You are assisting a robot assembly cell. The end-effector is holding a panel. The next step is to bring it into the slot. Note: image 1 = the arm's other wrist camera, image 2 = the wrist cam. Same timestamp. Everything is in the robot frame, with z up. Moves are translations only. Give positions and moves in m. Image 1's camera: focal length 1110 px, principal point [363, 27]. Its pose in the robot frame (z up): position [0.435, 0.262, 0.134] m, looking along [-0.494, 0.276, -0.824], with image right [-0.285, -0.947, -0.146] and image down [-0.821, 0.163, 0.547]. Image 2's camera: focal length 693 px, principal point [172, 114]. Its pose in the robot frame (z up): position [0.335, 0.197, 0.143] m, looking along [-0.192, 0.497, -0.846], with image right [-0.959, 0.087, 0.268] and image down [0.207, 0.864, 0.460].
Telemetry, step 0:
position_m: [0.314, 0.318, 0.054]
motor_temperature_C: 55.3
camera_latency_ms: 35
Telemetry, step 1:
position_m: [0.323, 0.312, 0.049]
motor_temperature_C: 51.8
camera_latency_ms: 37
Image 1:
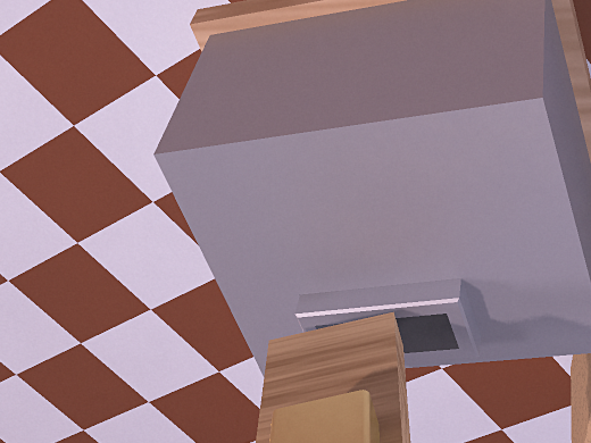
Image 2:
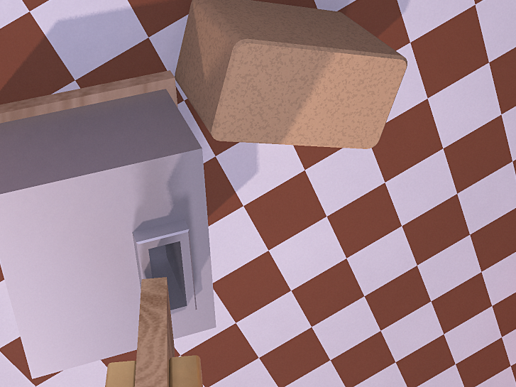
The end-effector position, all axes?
[0.323, 0.312, 0.049]

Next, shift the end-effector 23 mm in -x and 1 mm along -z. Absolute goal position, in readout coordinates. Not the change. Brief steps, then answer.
Now at [0.323, 0.312, 0.049]
Move by [-0.023, 0.000, -0.001]
x: 0.323 - 0.023 = 0.300
y: 0.312 + 0.000 = 0.312
z: 0.049 - 0.001 = 0.048
=> [0.300, 0.312, 0.048]

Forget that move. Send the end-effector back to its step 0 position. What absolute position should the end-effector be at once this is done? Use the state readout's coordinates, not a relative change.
[0.314, 0.318, 0.054]
